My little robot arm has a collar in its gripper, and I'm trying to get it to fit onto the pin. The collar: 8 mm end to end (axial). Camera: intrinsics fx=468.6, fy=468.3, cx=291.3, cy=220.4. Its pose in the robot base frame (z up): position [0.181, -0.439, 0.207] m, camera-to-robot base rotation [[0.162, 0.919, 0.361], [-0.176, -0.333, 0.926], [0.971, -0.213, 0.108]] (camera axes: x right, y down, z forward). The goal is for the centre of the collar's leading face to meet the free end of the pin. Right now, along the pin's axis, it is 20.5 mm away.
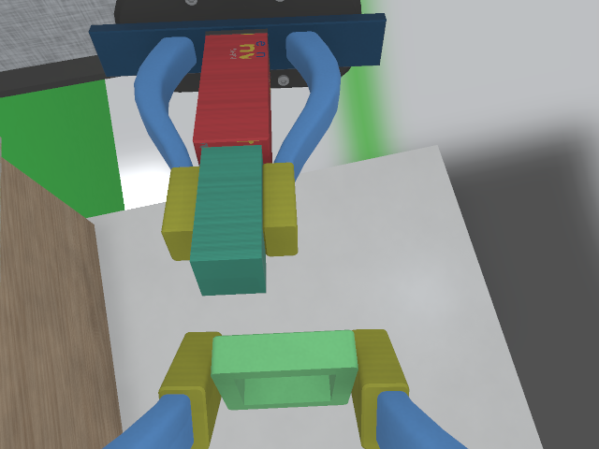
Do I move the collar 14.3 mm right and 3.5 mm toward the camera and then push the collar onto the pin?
Not yet. That move goes the wrong way. Swing the collar's tail end 2° toward the camera, pivoting on its leading end. Shift the collar 14.3 mm left and 3.5 mm toward the camera. Then push it straight on.
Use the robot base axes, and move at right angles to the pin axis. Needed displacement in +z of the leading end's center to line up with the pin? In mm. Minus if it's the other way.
-13.6
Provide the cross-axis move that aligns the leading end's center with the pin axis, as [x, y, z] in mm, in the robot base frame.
[-5.7, -0.3, -13.6]
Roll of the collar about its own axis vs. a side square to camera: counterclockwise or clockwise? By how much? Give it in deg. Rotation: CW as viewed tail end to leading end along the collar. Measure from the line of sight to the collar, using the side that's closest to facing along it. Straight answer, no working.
counterclockwise, 1°
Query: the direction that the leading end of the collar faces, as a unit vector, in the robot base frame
[-0.55, 0.81, 0.20]
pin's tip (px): [230, 278]
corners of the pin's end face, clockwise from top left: [189, 261], [261, 258], [266, 293], [202, 295]
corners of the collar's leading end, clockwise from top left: [211, 335], [354, 329], [344, 372], [229, 378]
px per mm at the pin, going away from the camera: 1.9
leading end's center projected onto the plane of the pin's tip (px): [282, 284]
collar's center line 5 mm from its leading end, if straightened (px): [286, 376]
